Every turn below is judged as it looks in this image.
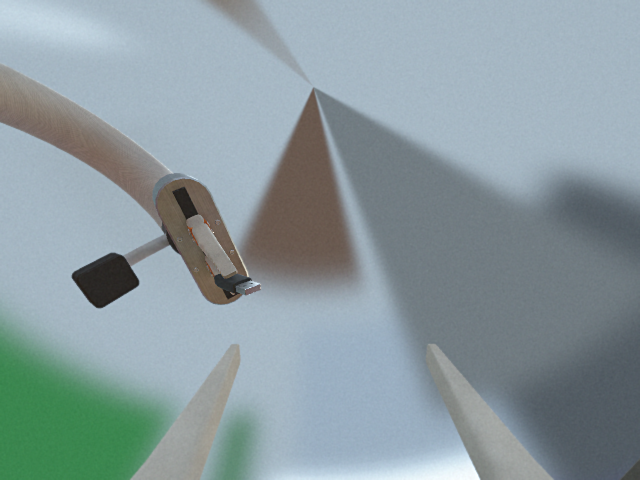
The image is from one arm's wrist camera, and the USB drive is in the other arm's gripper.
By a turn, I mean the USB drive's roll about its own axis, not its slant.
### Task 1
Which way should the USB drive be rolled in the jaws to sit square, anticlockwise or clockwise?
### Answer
Anticlockwise
